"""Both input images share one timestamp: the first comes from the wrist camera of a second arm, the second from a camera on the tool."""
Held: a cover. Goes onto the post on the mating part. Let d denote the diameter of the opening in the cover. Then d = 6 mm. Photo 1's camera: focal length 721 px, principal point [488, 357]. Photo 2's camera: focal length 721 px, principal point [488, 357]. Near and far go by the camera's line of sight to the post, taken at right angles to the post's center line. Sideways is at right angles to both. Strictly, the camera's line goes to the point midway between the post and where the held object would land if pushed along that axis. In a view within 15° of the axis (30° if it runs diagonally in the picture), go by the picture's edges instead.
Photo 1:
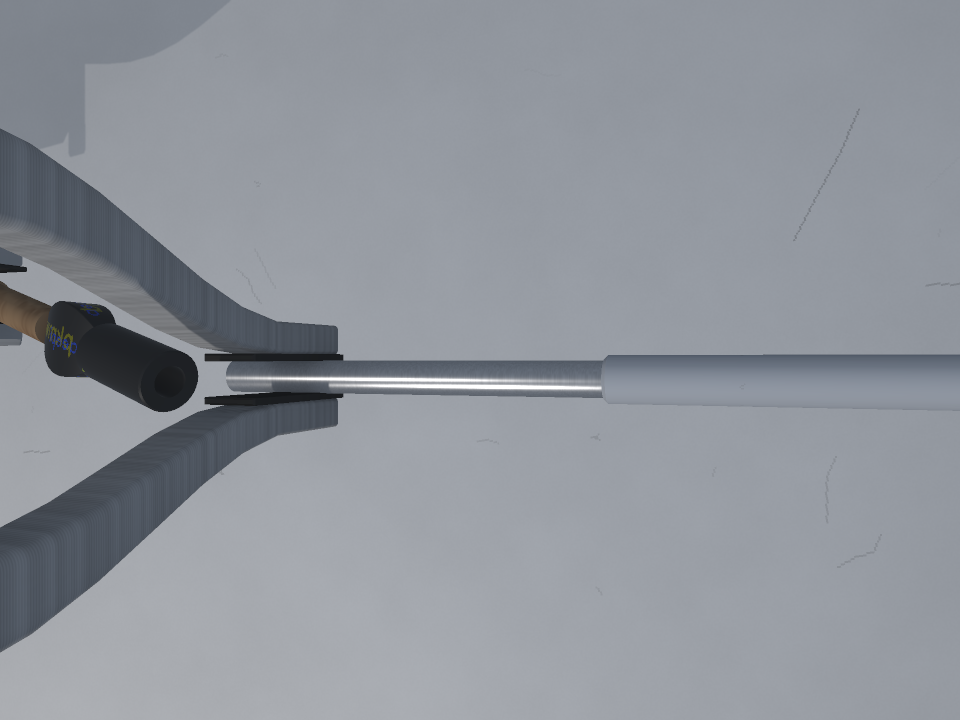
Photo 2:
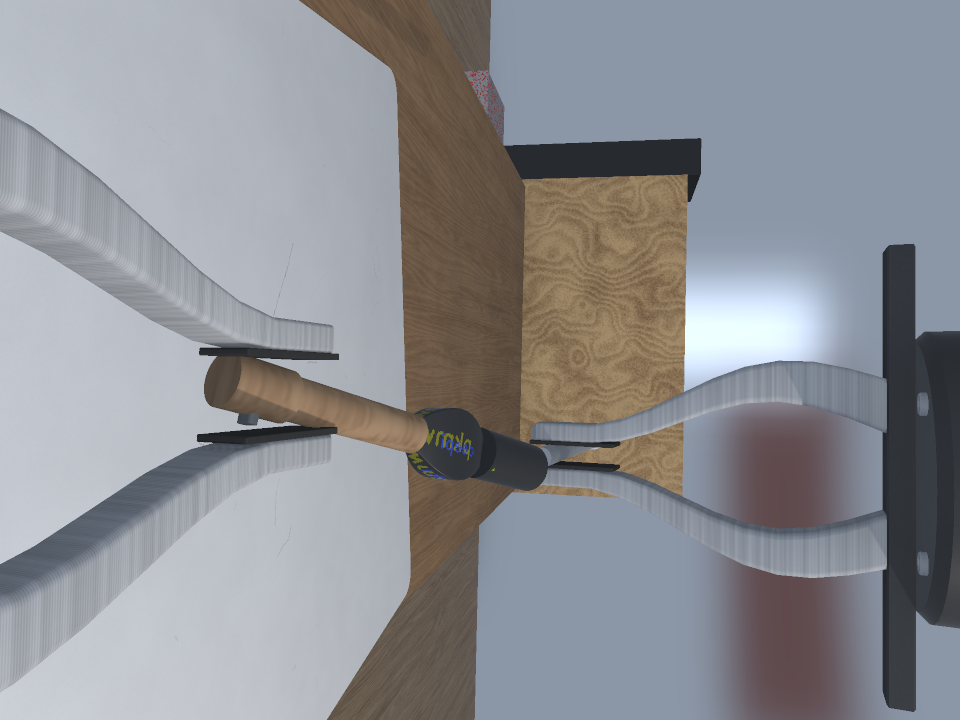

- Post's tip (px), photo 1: [236, 375]
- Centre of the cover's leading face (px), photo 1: [170, 381]
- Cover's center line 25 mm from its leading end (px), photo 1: [100, 349]
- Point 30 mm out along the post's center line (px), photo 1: [102, 374]
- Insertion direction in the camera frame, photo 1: [0.95, 0.00, -0.31]
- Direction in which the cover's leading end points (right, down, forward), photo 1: [0.80, 0.24, -0.55]
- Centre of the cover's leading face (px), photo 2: [528, 467]
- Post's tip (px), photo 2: [541, 457]
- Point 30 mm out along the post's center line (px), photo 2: [504, 470]
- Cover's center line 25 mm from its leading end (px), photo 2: [469, 450]
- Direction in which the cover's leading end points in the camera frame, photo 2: [0.57, 0.27, 0.77]
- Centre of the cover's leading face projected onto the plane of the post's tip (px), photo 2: [543, 462]
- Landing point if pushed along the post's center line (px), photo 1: [233, 382]
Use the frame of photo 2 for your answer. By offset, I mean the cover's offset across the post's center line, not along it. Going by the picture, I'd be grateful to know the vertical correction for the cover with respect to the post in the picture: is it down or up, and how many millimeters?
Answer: Up, 1 mm
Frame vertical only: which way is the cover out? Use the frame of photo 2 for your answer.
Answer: Toward the bottom
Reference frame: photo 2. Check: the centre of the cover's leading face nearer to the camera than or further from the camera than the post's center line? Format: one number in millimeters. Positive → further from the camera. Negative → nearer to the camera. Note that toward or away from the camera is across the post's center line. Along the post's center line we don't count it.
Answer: 0
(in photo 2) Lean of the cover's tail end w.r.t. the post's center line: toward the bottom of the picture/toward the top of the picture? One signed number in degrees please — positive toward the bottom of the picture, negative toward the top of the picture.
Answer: -19
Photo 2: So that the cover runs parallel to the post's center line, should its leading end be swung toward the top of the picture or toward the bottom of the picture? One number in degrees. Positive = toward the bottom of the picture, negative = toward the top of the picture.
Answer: -19
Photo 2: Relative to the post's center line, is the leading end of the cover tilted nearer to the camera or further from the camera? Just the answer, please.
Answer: Nearer
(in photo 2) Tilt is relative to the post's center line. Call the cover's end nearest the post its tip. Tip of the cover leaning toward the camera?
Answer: Yes
